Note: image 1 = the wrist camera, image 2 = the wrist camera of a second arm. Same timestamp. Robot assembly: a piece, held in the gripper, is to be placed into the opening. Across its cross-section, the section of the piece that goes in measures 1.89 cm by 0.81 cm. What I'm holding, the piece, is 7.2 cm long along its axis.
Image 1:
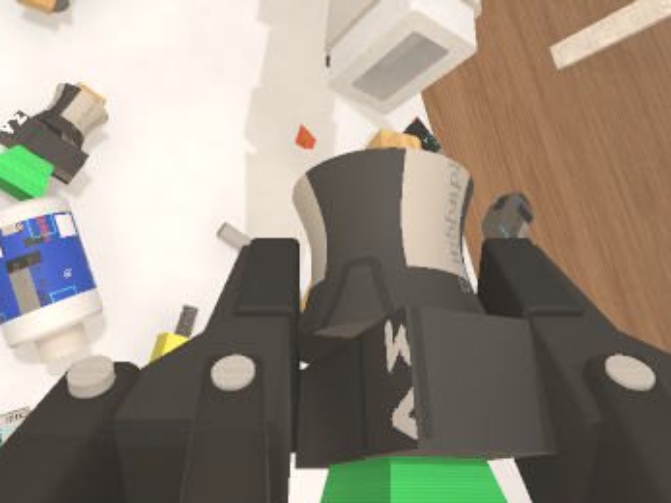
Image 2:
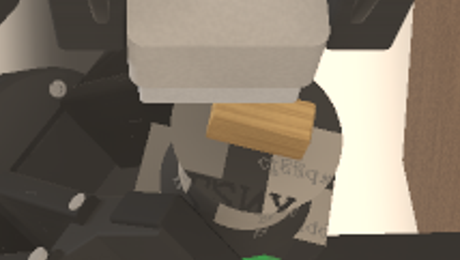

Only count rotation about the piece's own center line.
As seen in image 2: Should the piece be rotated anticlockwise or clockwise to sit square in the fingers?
clockwise
